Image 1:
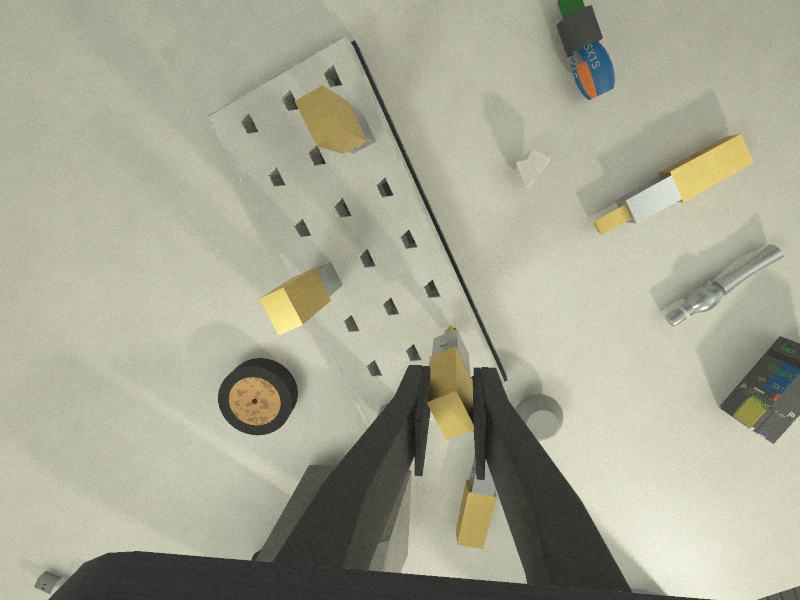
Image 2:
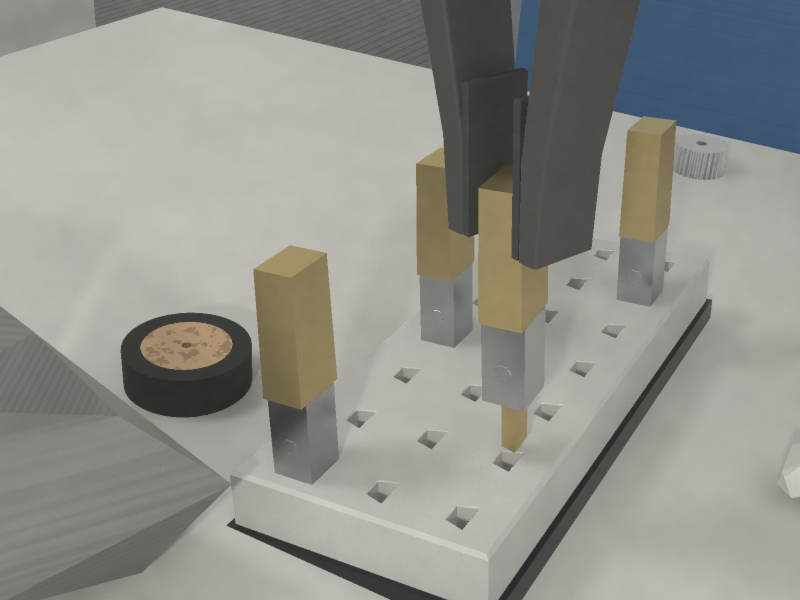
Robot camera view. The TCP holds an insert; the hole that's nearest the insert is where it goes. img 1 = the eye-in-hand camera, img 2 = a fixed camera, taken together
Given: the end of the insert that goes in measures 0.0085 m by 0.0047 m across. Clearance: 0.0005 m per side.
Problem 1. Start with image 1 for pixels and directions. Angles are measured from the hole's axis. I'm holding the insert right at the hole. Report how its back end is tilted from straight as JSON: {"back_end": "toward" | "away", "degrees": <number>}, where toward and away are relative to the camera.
{"back_end": "away", "degrees": 2}
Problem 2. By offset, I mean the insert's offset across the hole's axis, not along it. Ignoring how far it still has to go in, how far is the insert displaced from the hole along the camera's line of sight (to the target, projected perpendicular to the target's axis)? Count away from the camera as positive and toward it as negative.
-3.5 mm
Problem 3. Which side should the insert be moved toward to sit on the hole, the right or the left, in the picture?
right
